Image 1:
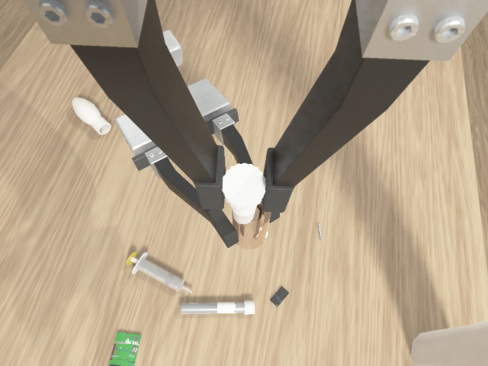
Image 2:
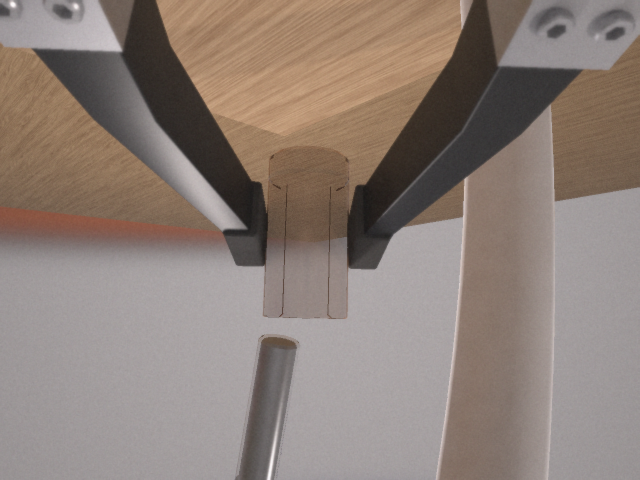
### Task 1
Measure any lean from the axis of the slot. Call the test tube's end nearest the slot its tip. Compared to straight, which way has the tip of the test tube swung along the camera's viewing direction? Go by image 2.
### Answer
Toward the camera

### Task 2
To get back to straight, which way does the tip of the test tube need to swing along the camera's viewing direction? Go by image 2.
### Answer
Away from the camera

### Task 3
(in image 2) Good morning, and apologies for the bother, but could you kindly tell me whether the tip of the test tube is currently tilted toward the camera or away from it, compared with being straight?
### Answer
Toward

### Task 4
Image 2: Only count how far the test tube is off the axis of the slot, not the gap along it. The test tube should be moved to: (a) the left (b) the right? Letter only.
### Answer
b

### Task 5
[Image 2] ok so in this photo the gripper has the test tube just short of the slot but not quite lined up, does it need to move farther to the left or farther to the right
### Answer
farther to the right

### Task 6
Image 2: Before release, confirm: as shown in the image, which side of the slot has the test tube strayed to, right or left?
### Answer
Left

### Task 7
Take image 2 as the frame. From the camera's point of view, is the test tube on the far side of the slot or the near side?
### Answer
The far side

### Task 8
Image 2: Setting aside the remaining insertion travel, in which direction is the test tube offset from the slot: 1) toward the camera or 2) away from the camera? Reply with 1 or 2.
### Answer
2

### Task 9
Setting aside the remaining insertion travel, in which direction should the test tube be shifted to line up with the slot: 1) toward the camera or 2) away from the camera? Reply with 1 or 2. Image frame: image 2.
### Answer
1

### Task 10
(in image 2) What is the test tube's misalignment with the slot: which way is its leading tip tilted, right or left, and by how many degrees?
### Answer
Right, 8 degrees
